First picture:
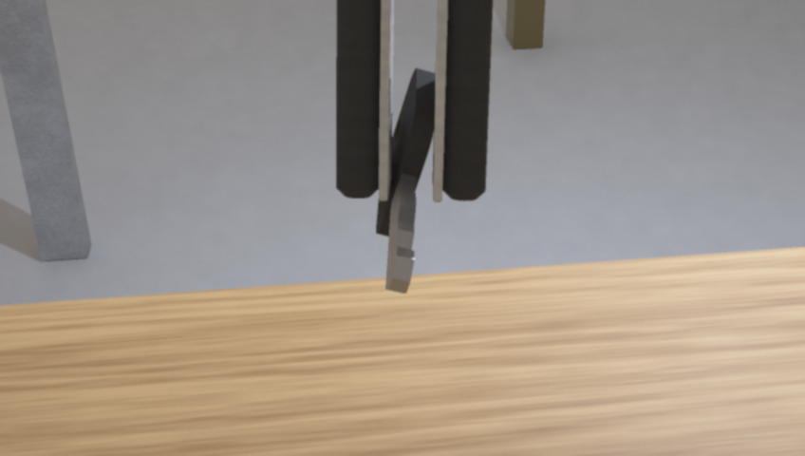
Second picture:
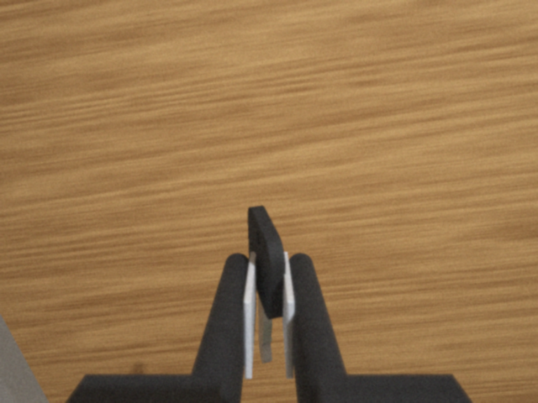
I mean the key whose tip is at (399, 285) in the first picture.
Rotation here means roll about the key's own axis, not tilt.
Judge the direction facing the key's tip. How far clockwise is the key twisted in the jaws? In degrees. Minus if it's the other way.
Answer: 15
